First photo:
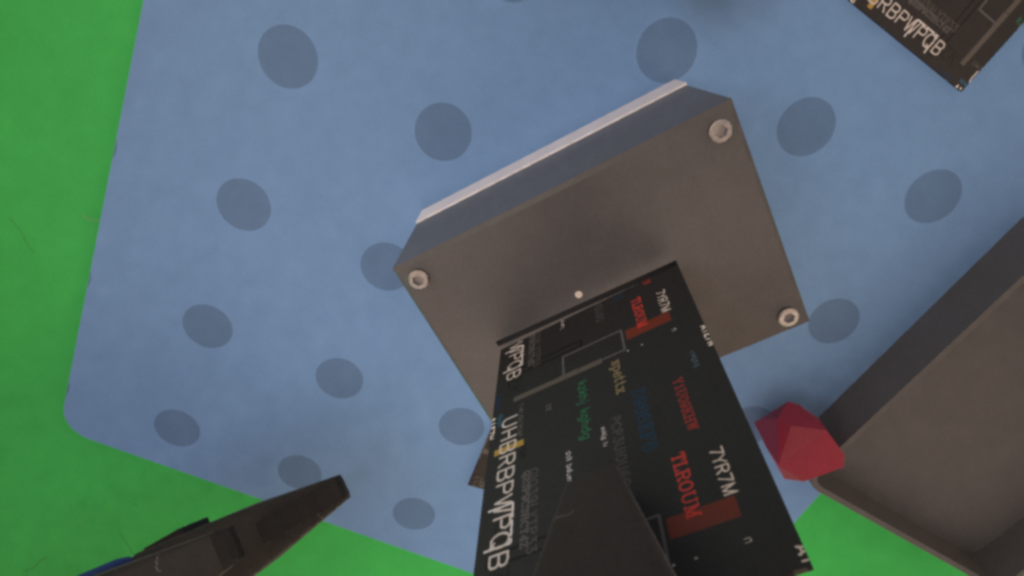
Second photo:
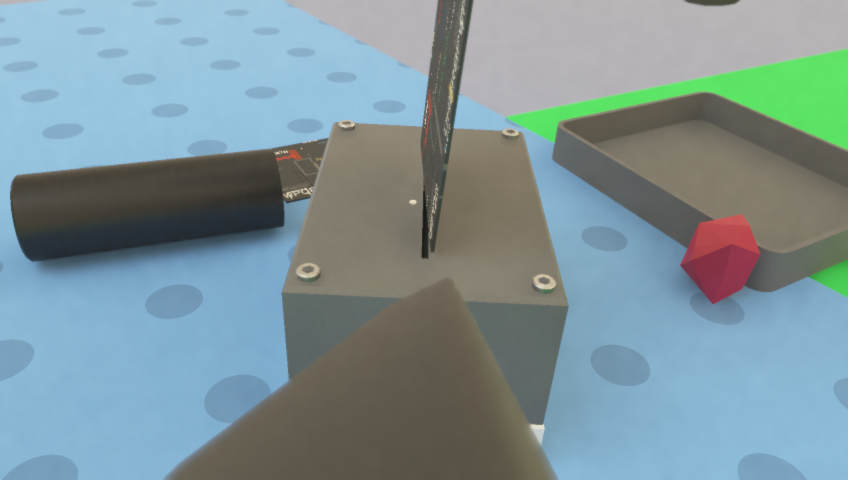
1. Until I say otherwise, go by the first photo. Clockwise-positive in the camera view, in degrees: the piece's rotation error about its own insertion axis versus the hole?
-4°

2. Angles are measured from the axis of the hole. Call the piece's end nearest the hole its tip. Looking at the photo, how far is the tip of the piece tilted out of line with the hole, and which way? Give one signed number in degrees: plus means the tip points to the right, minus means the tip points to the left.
4°

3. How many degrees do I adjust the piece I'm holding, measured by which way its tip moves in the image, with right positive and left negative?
-4°

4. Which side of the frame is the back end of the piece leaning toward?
Left

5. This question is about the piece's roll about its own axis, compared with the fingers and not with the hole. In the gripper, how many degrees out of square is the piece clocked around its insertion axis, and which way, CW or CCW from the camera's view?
4° CCW

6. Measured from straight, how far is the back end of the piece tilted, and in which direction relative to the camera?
4°, away from the camera

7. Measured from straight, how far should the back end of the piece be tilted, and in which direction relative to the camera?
4°, toward the camera

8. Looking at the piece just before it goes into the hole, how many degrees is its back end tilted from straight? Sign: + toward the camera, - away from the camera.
-4°
